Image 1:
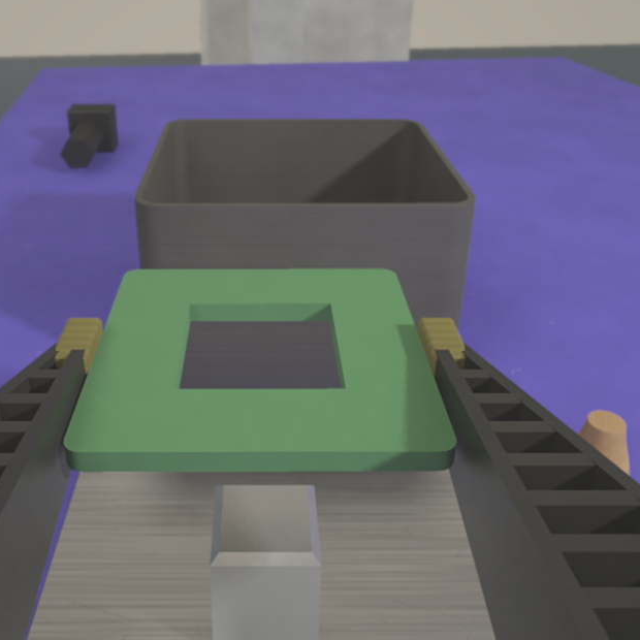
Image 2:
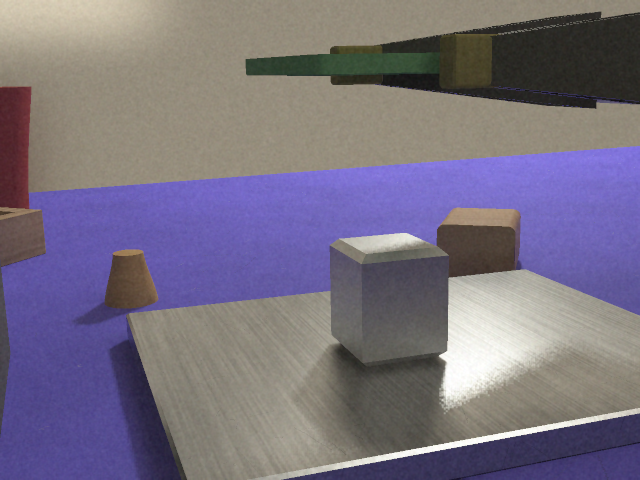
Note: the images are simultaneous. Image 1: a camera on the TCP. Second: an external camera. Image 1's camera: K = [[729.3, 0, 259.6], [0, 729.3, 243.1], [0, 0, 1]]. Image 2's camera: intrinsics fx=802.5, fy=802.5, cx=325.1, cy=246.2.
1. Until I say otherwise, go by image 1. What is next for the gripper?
It's lined up and straight, so push it straight on.
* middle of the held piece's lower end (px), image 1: (260, 360)
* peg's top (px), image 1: (265, 516)
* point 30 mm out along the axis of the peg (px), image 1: (265, 410)
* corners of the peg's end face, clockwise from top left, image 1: (223, 485), (306, 485), (311, 552), (219, 552)
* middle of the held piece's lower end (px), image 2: (395, 73)
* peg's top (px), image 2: (387, 242)
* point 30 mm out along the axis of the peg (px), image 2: (386, 128)
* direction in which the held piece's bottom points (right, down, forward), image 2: [0.02, 0.98, 0.22]
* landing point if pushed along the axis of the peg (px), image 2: (395, 242)
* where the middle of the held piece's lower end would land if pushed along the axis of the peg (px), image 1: (260, 523)
